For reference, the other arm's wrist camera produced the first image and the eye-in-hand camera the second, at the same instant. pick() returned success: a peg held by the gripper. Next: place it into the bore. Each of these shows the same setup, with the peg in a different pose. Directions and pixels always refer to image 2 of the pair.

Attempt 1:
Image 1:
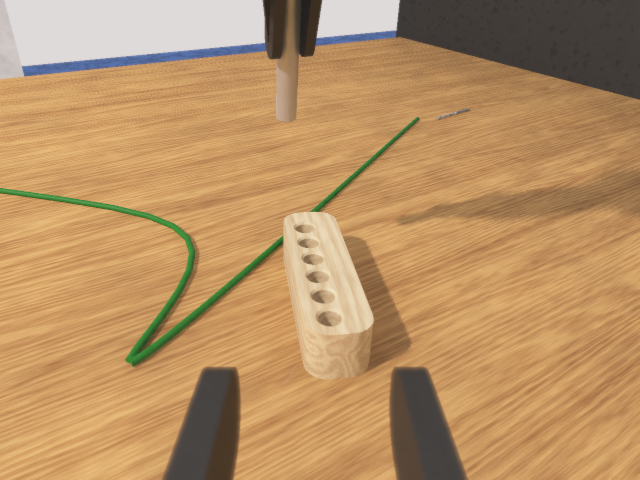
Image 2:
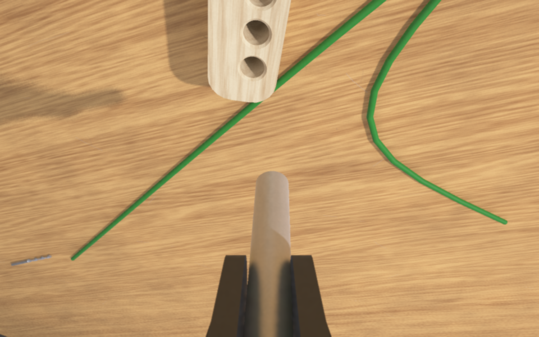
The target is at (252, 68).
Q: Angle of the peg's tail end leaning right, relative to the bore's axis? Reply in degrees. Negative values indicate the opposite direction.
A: 0
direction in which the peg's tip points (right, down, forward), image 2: [0.02, -0.61, 0.79]

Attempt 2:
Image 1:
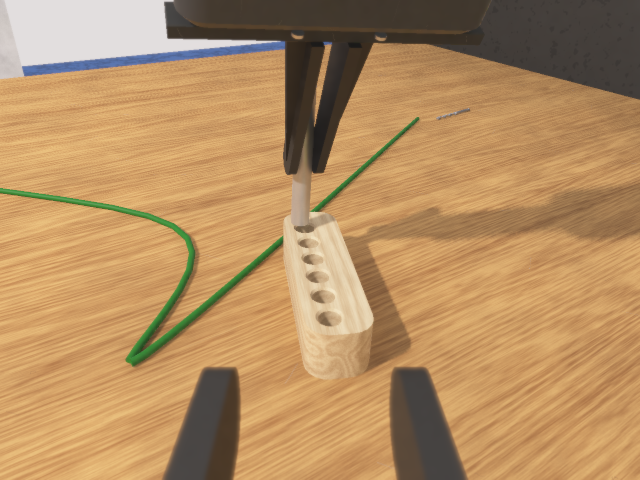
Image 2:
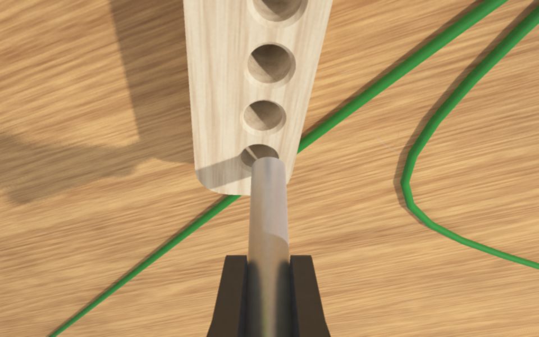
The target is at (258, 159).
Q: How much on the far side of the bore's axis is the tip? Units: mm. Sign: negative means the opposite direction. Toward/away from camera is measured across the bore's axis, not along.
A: 0.1
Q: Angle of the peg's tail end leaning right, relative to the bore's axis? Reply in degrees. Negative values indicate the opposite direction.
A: -2
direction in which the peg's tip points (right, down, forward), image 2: [0.00, -0.77, 0.64]

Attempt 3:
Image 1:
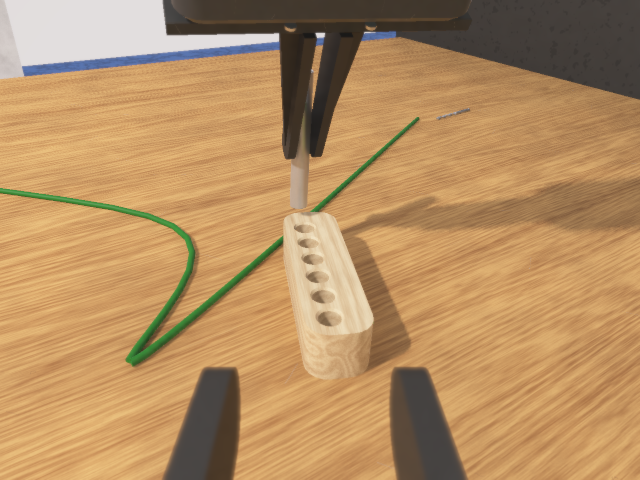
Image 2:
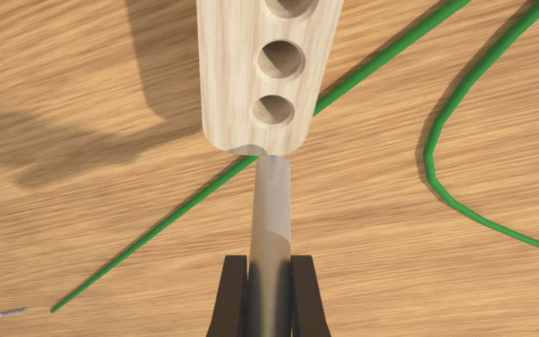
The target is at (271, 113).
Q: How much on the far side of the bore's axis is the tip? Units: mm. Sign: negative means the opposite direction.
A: 14.6
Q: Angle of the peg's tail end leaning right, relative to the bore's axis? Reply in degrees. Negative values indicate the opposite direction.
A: -2
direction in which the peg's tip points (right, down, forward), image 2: [0.03, -0.79, 0.61]

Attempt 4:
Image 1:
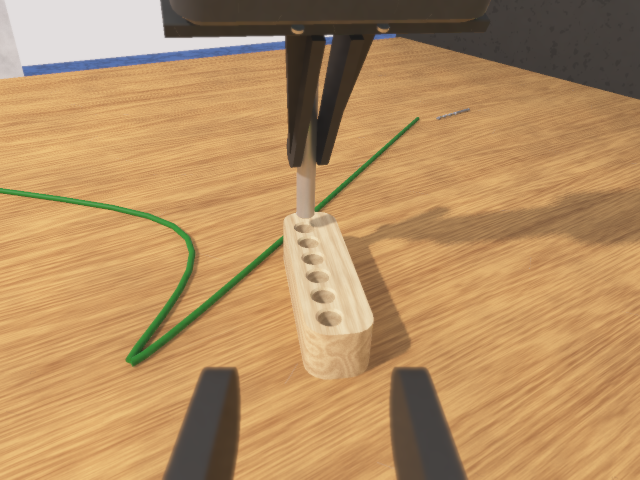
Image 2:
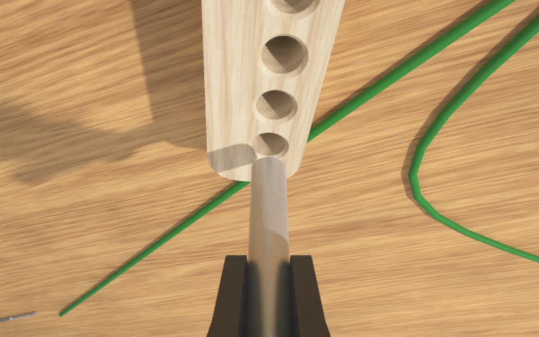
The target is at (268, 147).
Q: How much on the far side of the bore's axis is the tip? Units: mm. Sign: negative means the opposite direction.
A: 0.0
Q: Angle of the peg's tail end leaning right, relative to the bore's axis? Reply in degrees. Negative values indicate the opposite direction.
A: 0
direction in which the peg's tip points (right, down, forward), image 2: [0.00, -0.77, 0.64]

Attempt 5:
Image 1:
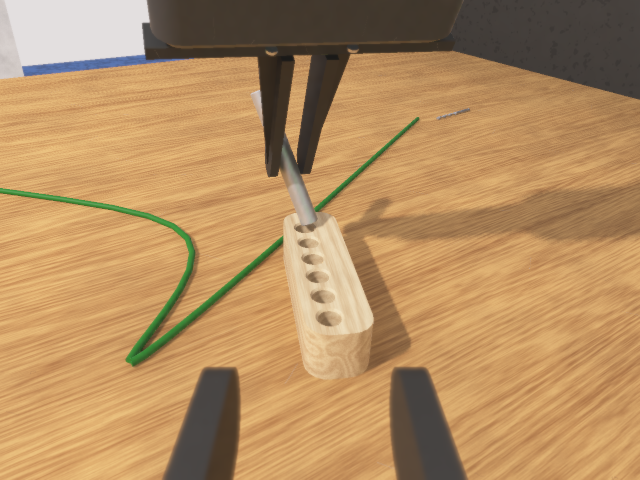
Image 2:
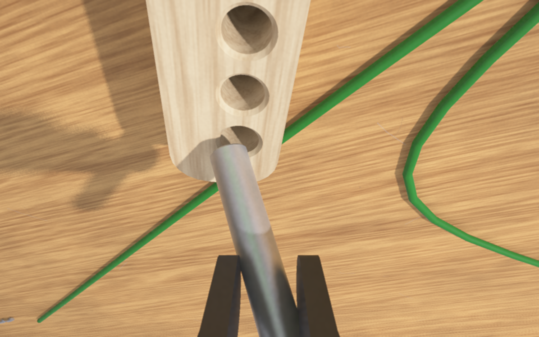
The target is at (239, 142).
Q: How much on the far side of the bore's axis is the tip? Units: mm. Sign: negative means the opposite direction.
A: 1.6
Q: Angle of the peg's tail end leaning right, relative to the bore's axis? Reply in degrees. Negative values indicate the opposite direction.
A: 20
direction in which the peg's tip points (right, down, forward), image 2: [-0.30, -0.90, 0.32]

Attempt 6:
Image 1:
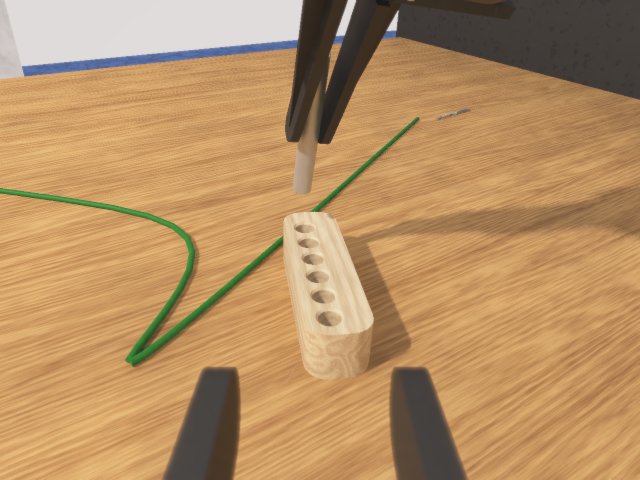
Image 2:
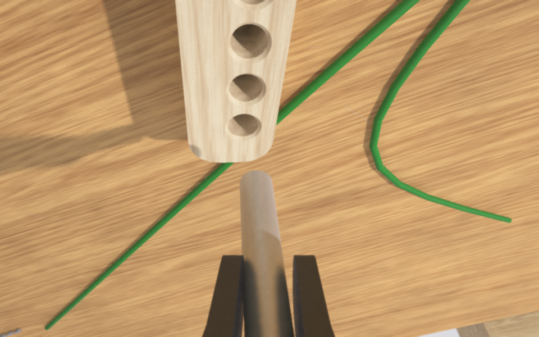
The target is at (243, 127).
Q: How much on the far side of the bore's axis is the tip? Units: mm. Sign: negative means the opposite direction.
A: 2.0
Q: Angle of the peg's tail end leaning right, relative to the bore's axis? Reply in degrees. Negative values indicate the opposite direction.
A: -2
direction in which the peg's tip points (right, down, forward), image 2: [-0.08, -0.62, 0.78]
